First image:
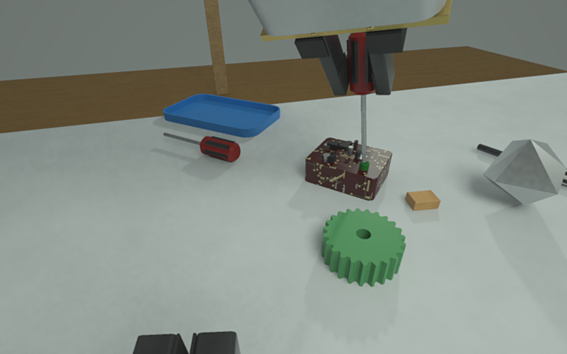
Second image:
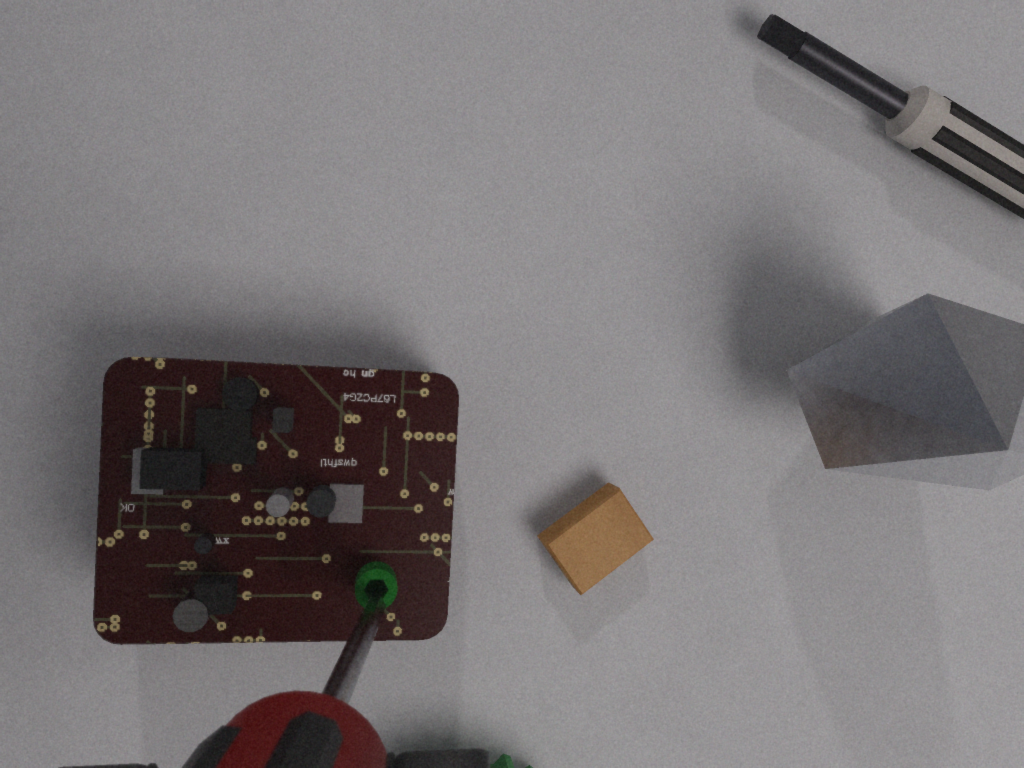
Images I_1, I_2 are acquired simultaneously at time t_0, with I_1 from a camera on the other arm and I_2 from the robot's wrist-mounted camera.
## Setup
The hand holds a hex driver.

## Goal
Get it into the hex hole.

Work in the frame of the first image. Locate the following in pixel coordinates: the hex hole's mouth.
[364, 162]
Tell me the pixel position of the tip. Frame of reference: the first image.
[364, 162]
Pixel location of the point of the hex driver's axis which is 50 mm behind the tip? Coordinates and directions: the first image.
[363, 106]
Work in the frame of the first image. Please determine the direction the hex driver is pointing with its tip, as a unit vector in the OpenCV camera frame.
[0.13, 0.86, 0.49]
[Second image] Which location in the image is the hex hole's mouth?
[376, 589]
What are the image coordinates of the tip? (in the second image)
[376, 605]
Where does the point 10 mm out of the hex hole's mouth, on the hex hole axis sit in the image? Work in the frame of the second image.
[376, 605]
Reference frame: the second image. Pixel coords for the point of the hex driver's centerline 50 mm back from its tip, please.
[324, 722]
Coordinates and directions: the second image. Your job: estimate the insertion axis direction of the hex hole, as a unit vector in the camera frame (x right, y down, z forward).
[-0.19, -0.03, 0.98]
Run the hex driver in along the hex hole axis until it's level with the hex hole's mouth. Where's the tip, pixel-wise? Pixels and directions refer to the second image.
[375, 602]
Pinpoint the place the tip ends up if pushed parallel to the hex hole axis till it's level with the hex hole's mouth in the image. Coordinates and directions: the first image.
[363, 163]
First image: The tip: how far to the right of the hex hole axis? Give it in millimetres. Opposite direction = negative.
-0.6
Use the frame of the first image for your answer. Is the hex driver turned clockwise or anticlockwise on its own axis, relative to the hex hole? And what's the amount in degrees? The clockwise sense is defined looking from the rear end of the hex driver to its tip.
anticlockwise, 4 deg
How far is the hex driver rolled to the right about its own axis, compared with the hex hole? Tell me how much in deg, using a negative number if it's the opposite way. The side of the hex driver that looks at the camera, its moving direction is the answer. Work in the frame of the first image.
4
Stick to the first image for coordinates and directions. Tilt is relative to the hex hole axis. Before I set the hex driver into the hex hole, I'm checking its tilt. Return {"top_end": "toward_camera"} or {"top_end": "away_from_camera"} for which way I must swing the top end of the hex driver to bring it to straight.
{"top_end": "toward_camera"}
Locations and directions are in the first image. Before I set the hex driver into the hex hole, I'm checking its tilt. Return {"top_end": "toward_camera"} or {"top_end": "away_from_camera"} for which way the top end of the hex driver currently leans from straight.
{"top_end": "away_from_camera"}
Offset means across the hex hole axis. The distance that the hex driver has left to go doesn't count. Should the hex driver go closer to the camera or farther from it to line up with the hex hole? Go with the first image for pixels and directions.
Farther
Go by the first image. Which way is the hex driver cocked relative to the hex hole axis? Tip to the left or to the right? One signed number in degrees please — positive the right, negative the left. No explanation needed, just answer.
8
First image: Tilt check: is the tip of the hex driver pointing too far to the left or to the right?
right
